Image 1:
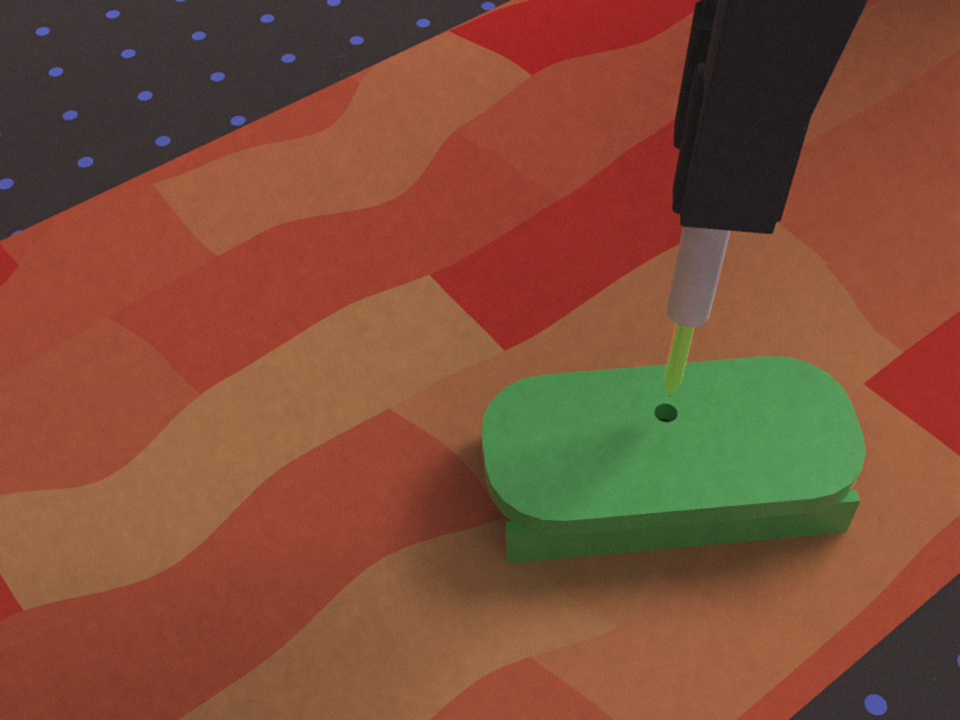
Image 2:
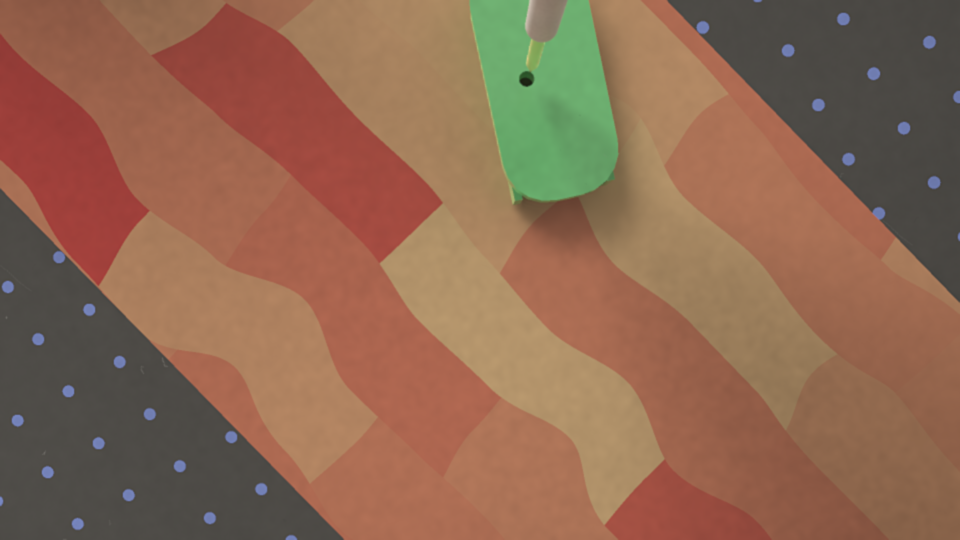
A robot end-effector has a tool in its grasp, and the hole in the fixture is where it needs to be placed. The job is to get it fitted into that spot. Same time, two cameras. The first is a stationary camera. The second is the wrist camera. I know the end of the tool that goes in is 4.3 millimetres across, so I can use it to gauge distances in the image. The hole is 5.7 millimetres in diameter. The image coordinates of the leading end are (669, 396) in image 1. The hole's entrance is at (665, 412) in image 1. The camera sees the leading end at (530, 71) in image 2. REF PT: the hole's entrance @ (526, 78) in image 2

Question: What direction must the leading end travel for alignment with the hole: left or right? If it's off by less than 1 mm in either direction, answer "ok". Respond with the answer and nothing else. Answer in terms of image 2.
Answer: ok
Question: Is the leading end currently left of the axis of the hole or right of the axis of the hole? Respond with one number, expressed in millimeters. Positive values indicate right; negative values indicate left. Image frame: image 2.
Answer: 1
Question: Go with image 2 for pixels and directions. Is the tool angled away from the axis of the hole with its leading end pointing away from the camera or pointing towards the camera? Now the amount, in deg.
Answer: towards, 1.4 degrees
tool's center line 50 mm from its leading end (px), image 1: (701, 251)
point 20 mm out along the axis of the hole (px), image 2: (531, 55)
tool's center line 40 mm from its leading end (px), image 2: (546, 9)
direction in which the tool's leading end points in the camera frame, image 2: [0.00, 0.00, 1.00]
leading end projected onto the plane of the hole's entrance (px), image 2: (528, 79)
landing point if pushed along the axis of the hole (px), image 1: (665, 415)
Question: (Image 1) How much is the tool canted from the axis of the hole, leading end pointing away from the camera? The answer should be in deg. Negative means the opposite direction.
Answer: 0.7
